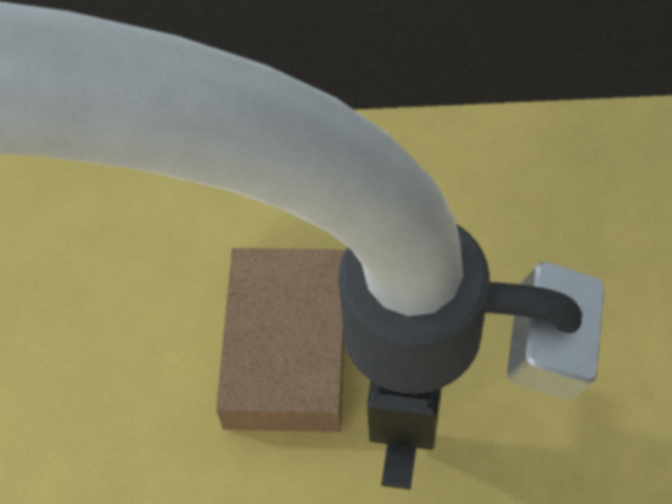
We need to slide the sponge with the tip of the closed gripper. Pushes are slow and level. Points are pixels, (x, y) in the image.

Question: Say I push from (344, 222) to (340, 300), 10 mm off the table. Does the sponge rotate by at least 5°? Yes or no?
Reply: Yes
